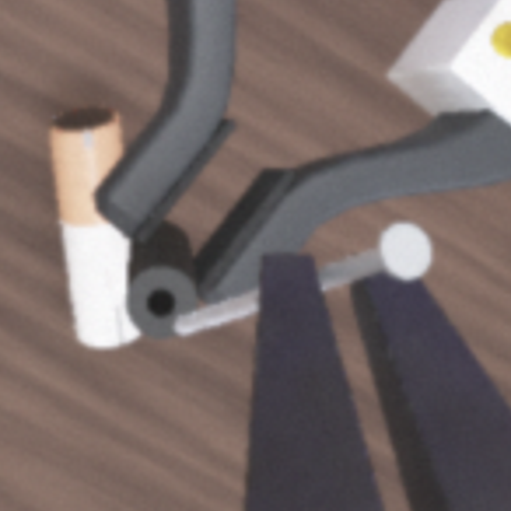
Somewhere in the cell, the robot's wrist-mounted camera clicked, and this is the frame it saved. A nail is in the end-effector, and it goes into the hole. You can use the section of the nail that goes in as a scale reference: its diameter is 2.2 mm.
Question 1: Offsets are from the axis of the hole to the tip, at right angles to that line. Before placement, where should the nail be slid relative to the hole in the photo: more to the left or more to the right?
It should be slid more to the left.
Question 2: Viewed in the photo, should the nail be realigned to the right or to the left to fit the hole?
Left
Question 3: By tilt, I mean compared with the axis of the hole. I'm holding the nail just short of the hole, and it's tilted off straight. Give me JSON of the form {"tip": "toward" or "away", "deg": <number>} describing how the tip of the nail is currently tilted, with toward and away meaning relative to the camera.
{"tip": "away", "deg": 22}
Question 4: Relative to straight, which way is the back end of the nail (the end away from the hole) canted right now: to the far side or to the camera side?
Camera side
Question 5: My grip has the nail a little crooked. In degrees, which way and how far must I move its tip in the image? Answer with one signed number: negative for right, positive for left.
-18°
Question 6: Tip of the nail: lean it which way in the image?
Right
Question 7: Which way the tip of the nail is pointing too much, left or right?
It points too much to the left.
